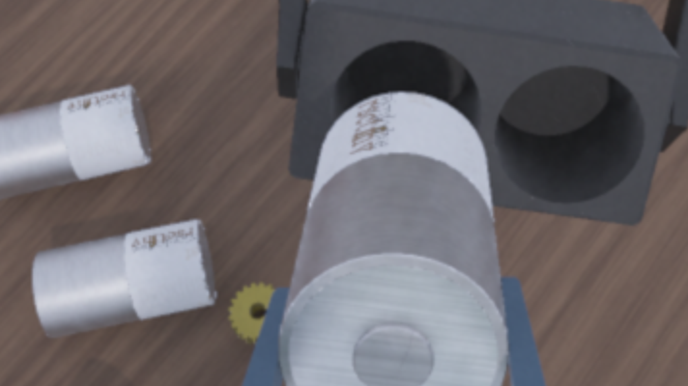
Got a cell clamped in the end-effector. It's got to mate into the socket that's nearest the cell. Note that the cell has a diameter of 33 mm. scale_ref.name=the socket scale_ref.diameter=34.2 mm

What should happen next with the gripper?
It's lined up and straight, so guide it straight in.
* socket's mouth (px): [406, 112]
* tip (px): [403, 169]
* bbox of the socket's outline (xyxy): [330, 40, 481, 180]
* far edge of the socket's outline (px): [402, 180]
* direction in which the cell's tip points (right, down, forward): [-0.01, -0.35, 0.94]
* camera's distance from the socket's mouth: 23.1 cm
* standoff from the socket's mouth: 29.6 mm
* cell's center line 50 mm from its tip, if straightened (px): [395, 312]
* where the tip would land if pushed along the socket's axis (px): [406, 112]
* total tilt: 0 degrees
